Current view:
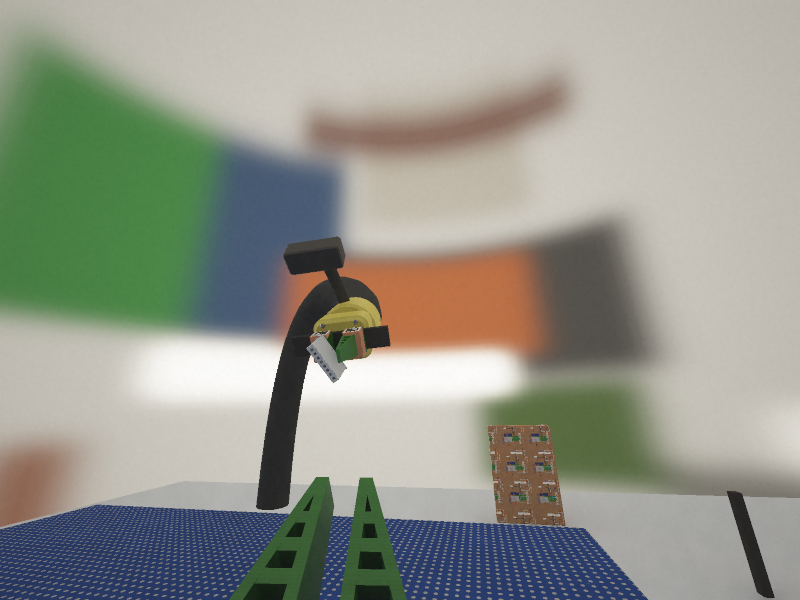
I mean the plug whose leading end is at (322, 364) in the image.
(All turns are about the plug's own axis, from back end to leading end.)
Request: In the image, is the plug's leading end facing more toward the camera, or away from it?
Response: toward
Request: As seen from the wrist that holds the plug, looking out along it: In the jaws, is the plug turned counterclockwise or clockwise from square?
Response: clockwise
